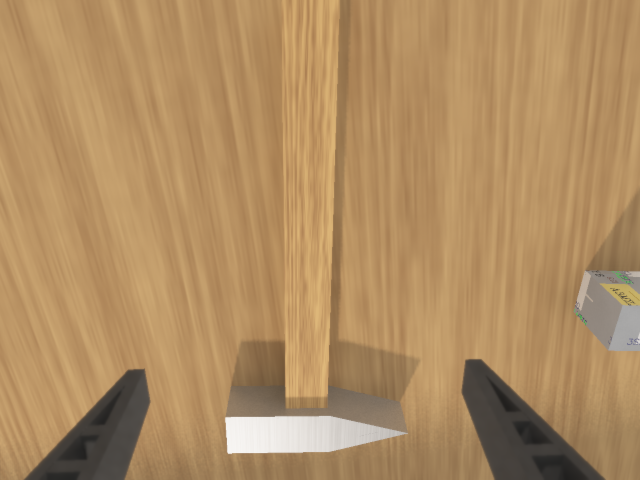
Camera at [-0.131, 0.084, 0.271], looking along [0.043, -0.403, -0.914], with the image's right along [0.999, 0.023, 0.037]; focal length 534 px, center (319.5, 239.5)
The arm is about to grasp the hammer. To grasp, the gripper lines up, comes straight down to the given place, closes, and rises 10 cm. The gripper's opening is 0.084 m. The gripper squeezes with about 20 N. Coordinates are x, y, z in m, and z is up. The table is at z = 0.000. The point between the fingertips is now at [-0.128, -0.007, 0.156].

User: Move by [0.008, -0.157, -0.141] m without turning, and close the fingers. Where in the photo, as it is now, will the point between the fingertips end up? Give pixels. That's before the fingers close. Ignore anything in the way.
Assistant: [312, 438]

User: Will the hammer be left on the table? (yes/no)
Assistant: yes
